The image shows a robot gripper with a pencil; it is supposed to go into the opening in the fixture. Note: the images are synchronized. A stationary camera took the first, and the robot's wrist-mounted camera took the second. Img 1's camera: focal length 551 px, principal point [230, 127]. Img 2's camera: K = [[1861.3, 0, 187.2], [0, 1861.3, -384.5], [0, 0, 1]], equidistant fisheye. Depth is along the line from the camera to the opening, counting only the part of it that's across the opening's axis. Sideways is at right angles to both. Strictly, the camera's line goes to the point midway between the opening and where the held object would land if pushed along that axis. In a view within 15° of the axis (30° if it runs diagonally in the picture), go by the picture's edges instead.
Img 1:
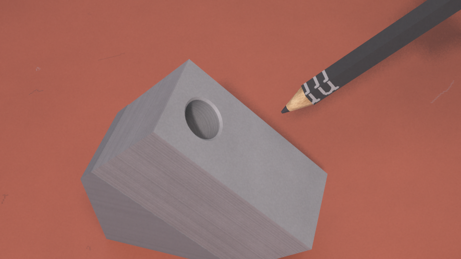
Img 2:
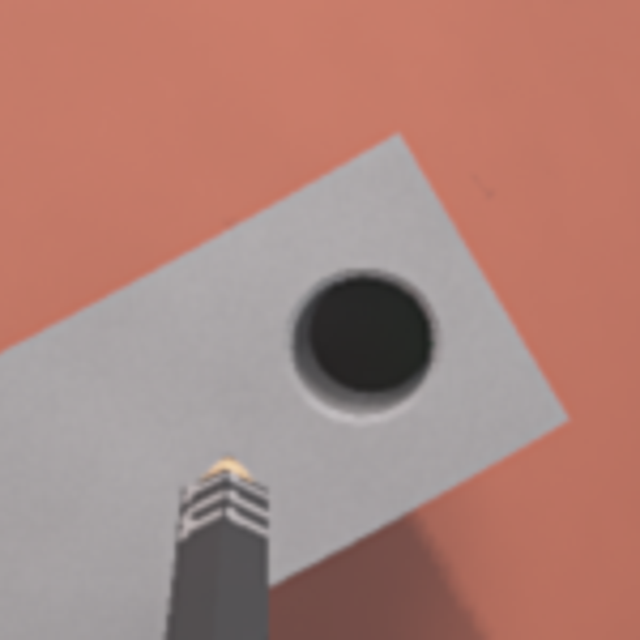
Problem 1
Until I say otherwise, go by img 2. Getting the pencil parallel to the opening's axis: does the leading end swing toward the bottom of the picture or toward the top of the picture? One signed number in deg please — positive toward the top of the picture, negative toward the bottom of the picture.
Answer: -18
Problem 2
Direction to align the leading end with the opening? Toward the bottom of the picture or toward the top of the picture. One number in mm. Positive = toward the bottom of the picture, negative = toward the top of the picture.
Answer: -9.9
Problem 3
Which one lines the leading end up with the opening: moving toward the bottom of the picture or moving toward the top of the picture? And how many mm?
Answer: 9.9 mm up
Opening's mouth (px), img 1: [204, 118]
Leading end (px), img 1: [281, 112]
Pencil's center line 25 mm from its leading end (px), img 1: [341, 72]
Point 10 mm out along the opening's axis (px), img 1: [220, 108]
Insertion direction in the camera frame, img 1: [-0.63, 0.35, 0.69]
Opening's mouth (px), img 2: [362, 346]
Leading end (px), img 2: [229, 459]
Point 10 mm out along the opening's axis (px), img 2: [359, 350]
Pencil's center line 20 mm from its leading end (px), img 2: [223, 552]
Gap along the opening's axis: 25.0 mm
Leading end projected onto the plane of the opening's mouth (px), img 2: [253, 434]
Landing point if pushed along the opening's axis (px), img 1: [236, 136]
